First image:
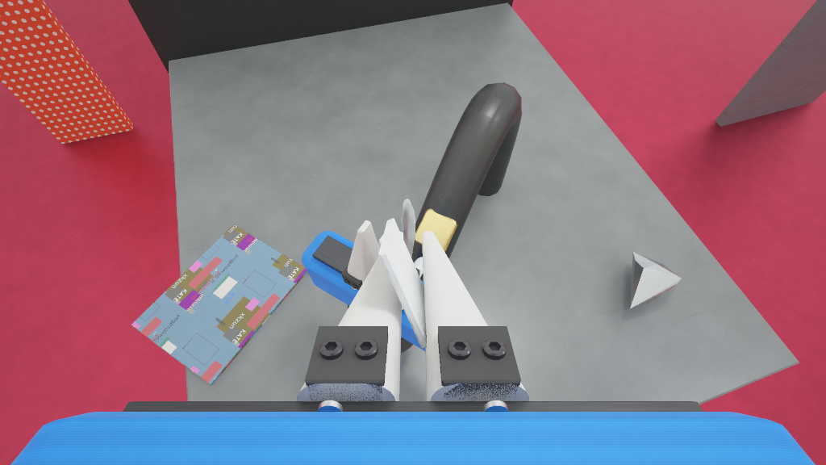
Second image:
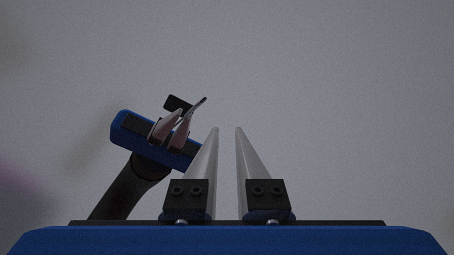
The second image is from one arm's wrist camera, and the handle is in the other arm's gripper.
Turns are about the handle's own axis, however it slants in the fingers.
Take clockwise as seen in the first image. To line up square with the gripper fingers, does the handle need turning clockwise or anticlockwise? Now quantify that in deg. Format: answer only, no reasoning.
clockwise, 22.6°
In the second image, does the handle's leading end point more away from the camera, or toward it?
toward
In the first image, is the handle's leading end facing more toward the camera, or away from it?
away
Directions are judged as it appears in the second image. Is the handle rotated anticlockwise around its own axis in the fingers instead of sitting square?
no
